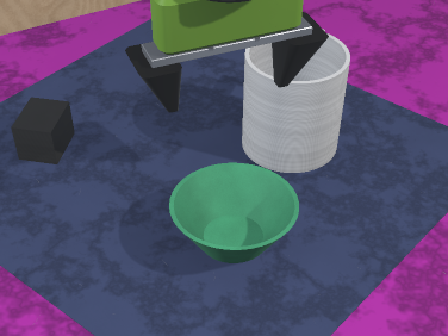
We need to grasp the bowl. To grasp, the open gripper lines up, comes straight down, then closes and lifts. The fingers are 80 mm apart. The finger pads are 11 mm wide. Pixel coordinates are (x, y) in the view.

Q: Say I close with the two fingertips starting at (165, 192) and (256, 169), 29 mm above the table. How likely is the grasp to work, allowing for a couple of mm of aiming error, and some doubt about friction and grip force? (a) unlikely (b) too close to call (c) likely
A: a
